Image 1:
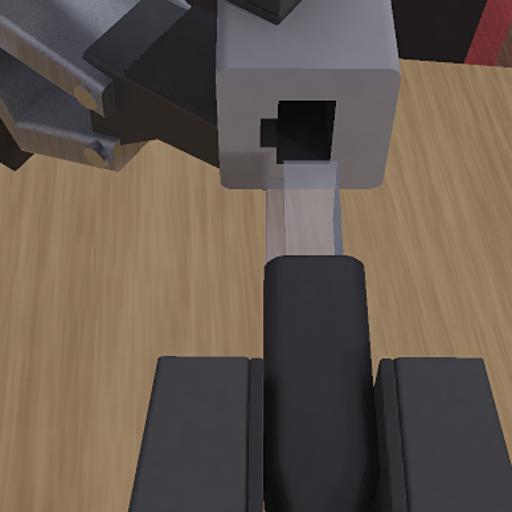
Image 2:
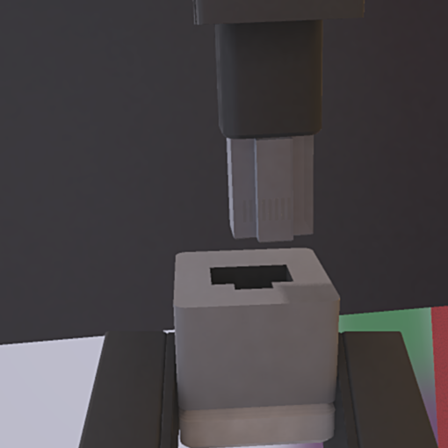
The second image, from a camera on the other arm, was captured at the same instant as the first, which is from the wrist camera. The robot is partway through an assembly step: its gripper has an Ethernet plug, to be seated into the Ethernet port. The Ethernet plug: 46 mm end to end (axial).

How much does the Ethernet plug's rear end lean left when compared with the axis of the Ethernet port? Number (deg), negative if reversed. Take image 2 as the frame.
1
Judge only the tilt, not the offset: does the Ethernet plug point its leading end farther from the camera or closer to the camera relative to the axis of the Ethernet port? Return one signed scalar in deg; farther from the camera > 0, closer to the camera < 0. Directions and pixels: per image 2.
1
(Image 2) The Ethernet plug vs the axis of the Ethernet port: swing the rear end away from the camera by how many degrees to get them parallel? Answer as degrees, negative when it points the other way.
1
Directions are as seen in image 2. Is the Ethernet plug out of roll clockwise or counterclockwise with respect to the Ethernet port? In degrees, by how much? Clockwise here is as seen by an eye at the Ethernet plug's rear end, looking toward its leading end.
counterclockwise, 1°
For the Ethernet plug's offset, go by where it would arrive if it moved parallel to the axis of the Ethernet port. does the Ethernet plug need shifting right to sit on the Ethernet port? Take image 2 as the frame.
no
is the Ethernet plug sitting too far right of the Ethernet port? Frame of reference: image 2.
yes
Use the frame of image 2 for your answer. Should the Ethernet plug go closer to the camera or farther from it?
Closer
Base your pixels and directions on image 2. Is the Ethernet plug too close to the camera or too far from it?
Too far
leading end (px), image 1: (309, 189)
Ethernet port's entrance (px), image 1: (305, 133)
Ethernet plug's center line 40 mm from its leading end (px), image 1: (319, 490)
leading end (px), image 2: (270, 230)
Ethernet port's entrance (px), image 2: (250, 274)
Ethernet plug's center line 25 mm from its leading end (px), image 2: (267, 58)
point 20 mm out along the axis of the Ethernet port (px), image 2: (249, 144)
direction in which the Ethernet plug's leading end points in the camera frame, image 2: [0.04, 0.95, 0.31]
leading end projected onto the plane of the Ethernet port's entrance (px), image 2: (270, 272)
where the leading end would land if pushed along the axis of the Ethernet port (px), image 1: (307, 149)
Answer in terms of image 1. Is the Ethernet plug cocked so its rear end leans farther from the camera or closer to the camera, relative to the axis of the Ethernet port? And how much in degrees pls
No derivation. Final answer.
closer, 1°
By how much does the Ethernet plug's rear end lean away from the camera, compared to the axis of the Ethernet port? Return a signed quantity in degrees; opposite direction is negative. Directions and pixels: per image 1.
-1
